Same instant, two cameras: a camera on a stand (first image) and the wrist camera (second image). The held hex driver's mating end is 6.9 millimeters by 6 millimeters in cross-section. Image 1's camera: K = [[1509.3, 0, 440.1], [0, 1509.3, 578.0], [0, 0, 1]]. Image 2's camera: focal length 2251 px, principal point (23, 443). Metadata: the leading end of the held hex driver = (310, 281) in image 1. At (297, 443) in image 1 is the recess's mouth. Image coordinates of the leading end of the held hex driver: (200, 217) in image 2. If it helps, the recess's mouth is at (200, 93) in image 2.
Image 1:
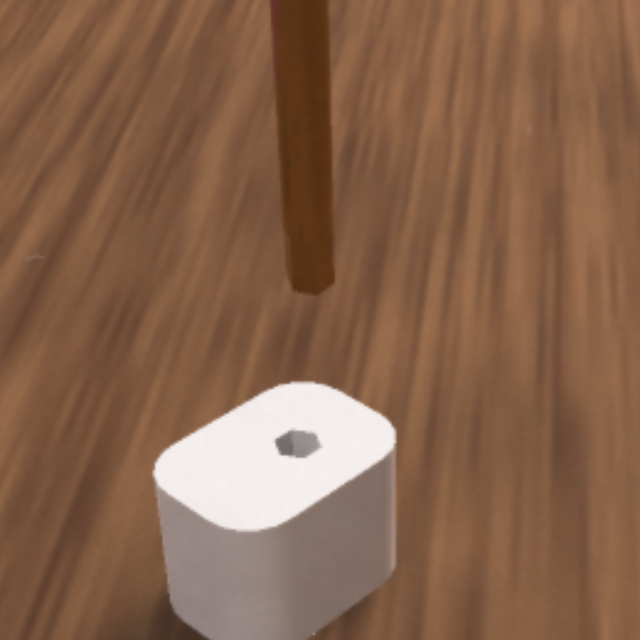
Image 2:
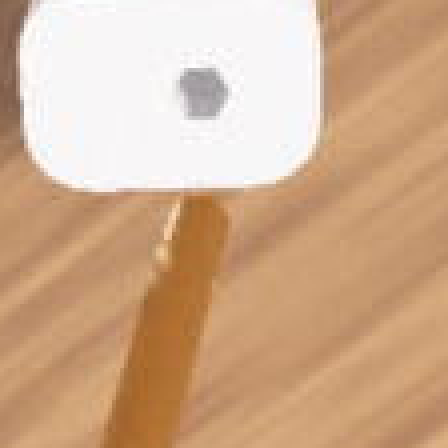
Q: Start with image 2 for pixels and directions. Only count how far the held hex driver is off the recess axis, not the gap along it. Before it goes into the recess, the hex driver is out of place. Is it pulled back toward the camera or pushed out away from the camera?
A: Pushed out

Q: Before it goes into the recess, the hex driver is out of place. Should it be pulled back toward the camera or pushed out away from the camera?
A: Pulled back
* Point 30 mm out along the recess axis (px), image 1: (289, 273)
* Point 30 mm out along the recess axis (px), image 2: (198, 181)
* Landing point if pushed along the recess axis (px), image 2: (202, 125)
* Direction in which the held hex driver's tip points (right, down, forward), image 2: [0.20, -0.57, 0.80]

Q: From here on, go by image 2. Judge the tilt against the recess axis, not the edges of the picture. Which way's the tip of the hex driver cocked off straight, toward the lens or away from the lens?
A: Toward

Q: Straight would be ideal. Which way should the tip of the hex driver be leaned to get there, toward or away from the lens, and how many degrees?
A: Away from the lens, 7.9°
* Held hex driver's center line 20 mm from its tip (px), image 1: (305, 163)
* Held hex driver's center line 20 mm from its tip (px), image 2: (174, 312)
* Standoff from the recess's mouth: 30.4 mm
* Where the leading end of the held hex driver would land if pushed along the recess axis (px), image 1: (316, 454)
